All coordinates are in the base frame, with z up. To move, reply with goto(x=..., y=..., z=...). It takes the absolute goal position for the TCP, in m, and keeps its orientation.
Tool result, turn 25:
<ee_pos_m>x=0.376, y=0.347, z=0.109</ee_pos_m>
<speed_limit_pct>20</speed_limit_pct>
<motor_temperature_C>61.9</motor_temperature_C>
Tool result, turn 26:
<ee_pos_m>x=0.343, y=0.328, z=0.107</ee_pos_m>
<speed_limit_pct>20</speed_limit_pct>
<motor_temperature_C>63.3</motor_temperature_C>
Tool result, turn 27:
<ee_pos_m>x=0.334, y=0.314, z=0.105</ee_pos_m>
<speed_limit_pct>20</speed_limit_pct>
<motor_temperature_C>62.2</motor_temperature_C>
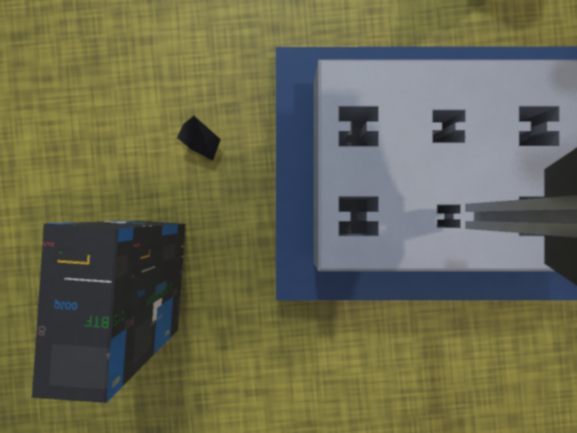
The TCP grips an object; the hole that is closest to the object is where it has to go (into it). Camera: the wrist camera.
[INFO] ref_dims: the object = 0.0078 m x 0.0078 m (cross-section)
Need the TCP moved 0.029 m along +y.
goto(x=0.334, y=0.343, z=0.105)
